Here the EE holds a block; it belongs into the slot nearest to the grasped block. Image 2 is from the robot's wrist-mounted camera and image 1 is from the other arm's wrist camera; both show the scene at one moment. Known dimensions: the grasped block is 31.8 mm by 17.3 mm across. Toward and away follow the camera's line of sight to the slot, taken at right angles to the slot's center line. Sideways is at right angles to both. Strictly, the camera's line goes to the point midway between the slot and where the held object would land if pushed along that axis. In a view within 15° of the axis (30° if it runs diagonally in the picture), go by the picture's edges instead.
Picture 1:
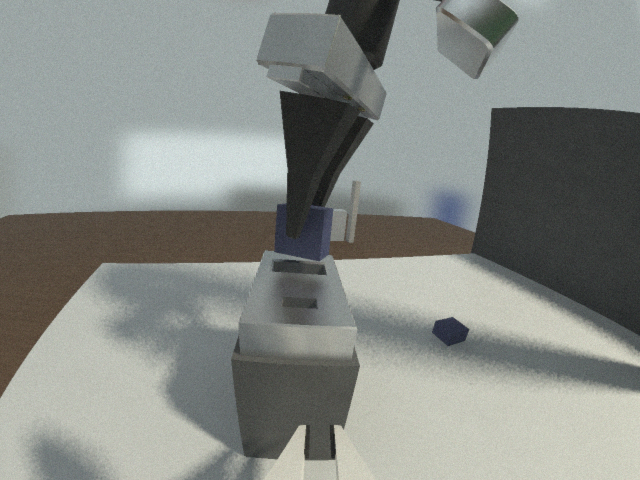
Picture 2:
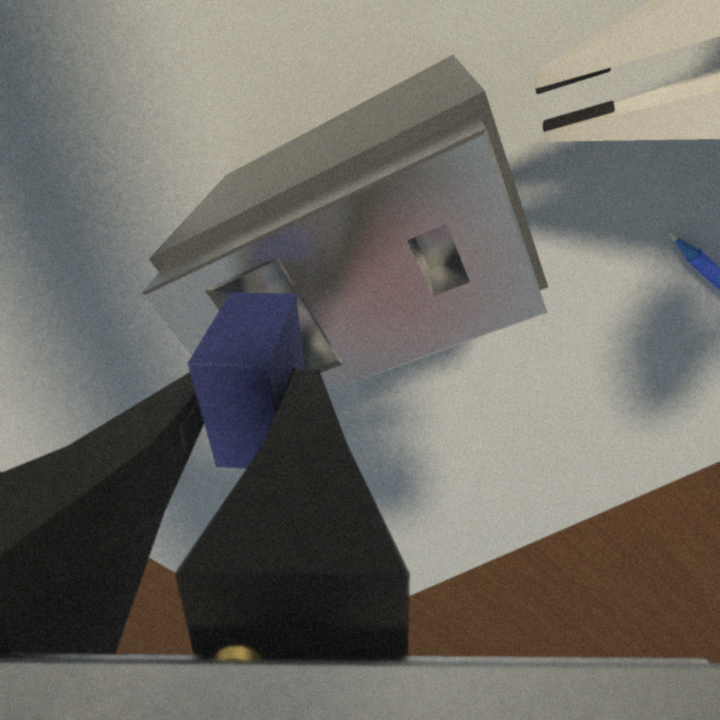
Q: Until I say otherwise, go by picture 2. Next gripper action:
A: Twist the block 24.5° counterclockwise, as seen from its back end. Then slide it straight in.
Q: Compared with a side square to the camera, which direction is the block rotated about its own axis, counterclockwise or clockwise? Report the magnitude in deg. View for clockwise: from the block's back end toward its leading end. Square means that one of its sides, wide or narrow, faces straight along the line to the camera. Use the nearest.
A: counterclockwise, 25.2°
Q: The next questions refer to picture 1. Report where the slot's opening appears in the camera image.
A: [299, 266]
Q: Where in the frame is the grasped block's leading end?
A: [301, 253]
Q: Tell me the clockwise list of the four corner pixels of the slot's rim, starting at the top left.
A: [274, 259], [324, 262], [327, 274], [271, 270]
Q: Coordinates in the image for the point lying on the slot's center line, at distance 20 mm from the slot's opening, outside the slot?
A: [301, 237]
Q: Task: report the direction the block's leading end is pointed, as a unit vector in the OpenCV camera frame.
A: [-0.09, 0.97, 0.23]
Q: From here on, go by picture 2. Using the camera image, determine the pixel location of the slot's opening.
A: [276, 328]
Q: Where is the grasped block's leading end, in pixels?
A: [271, 343]
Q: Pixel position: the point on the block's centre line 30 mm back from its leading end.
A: [241, 417]
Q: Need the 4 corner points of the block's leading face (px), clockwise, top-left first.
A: [230, 291], [296, 293], [307, 389], [249, 387]
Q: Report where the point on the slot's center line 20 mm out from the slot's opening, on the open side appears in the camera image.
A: [262, 369]
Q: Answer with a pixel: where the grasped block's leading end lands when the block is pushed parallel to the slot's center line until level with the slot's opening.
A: [277, 325]
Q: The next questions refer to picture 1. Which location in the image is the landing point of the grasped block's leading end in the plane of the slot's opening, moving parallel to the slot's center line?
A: [300, 267]
